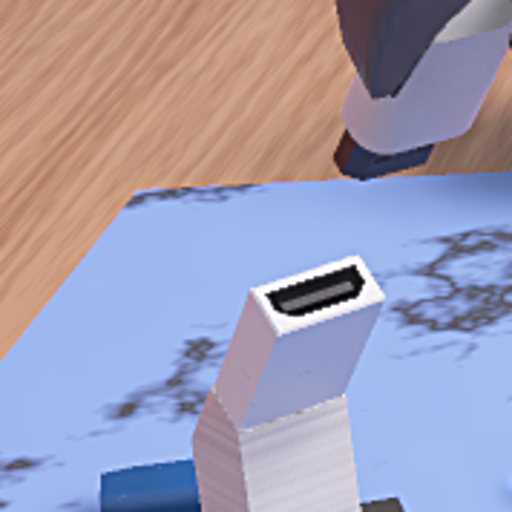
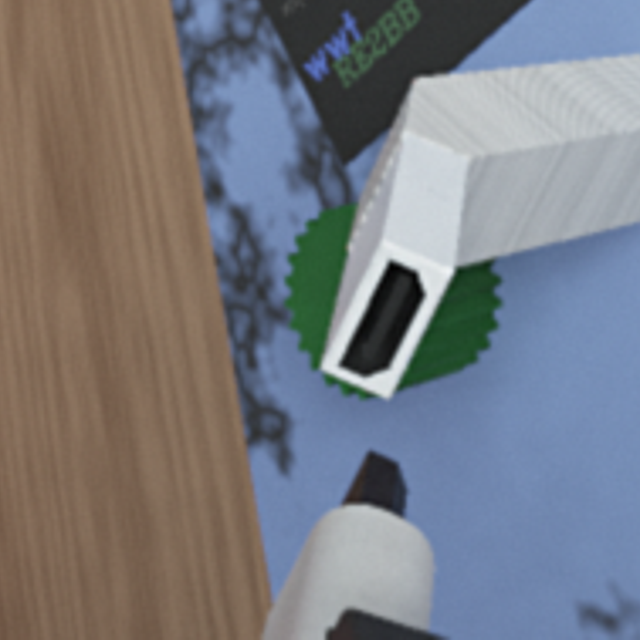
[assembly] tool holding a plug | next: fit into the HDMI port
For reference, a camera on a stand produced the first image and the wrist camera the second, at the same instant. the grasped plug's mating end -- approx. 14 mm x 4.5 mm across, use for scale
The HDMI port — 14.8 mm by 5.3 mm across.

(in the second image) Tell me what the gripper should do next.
Swing the plug's tail end 2° away from the viewer, pivoting on its leading end. Shift the plug 1.2 mm to the left and 0.9 mm away from the viewer. Then slide it straight in.
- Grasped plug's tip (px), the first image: (385,160)
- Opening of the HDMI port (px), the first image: (318,293)
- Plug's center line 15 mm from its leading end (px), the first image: (419,87)
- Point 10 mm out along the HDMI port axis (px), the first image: (335,251)
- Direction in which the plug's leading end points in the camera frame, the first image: [-0.25, 0.55, 0.80]
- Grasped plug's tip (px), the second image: (361,520)
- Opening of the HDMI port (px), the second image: (385,323)
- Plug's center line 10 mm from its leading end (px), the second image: (347,602)
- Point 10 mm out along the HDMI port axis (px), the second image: (374,380)
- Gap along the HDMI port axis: 30.8 mm
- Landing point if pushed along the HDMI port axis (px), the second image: (397,317)
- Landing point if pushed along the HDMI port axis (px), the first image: (329,295)
